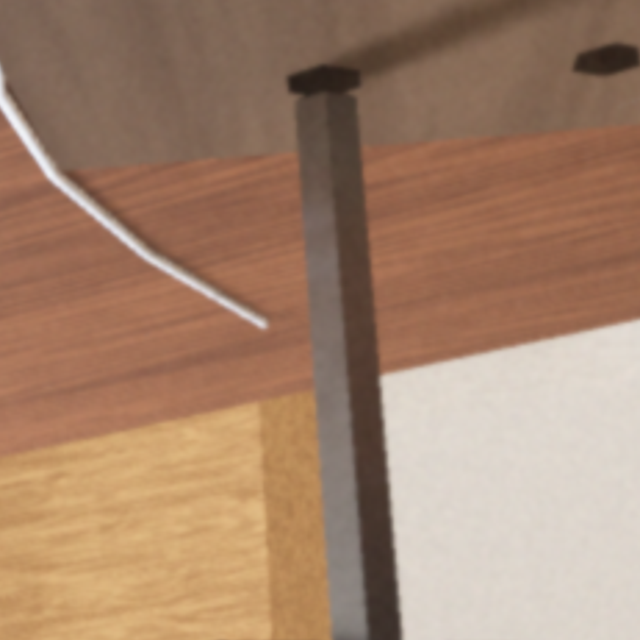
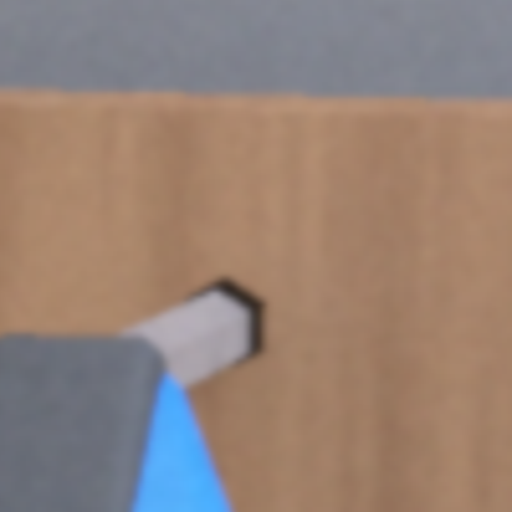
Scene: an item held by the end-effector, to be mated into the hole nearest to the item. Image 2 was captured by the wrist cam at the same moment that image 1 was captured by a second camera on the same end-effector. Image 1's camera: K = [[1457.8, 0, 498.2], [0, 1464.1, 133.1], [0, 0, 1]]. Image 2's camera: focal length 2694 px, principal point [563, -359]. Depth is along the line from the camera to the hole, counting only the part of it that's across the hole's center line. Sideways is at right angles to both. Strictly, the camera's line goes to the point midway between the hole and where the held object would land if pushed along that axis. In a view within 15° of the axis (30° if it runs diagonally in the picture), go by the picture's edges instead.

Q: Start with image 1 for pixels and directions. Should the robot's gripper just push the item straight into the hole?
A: Yes. It's lined up and straight, so push it straight in.
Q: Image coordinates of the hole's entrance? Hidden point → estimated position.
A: [324, 81]
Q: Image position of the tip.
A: [325, 102]
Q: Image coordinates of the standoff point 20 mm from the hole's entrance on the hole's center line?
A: [350, 422]
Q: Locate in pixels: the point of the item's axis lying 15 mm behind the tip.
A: [345, 355]
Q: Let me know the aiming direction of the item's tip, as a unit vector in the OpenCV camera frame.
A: [-0.11, -0.92, 0.36]
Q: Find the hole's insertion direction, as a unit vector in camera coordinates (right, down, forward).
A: [-0.11, -0.92, 0.36]
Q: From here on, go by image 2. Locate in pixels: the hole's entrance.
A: [224, 325]
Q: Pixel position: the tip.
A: [216, 330]
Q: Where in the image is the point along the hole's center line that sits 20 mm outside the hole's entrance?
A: [92, 390]
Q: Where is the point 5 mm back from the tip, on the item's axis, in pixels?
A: [186, 345]
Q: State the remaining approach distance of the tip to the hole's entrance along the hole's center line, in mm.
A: 1 mm
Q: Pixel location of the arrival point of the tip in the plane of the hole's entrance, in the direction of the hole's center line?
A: [223, 326]
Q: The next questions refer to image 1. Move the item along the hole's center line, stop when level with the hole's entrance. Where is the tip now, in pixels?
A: [324, 81]
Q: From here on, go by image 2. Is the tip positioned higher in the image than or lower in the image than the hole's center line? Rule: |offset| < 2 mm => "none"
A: none
